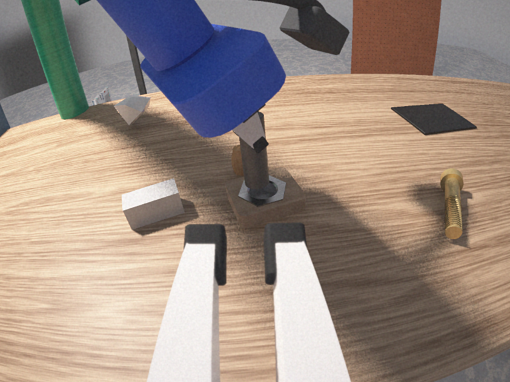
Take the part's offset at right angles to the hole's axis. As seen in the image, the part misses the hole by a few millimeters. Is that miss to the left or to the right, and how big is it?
To the left, 4.4 mm

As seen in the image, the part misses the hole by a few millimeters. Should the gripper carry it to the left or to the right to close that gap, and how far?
To the right, 4.4 mm

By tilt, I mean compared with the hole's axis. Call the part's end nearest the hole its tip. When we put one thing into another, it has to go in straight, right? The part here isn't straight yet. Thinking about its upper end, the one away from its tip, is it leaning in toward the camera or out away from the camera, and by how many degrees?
Out away from the camera, 4 degrees.
